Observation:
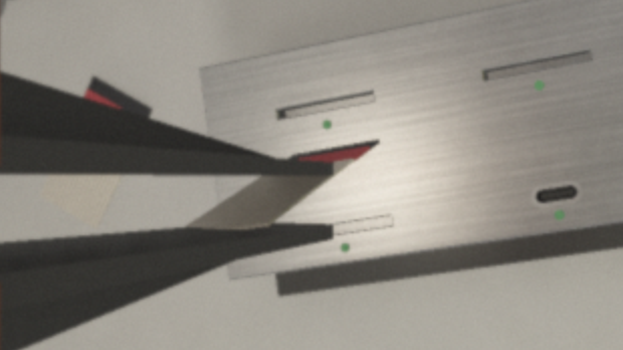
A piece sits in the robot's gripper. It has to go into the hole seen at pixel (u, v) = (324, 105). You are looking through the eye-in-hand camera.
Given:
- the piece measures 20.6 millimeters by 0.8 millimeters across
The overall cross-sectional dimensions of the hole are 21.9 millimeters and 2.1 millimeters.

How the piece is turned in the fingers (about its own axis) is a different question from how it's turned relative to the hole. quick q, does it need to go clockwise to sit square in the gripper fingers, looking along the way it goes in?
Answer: yes
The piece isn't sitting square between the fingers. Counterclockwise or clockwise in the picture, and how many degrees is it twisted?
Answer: Counterclockwise, 8.2°
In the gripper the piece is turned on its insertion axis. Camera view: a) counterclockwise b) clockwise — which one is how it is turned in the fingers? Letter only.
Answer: a
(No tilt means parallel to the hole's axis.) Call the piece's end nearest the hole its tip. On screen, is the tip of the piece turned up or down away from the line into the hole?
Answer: up
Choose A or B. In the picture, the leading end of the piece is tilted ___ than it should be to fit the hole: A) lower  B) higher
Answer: B
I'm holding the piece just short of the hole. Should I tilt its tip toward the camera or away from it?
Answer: Away from the camera.
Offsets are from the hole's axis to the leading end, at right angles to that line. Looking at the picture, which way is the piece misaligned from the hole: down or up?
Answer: Down
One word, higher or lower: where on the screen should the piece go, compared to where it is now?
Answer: higher
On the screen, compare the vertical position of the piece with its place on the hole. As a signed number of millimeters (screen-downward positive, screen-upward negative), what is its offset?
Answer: +8.4 mm
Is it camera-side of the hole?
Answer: Yes.
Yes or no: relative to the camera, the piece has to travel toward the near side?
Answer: No
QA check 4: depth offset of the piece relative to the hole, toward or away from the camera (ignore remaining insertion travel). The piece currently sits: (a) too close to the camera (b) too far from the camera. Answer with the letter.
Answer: a
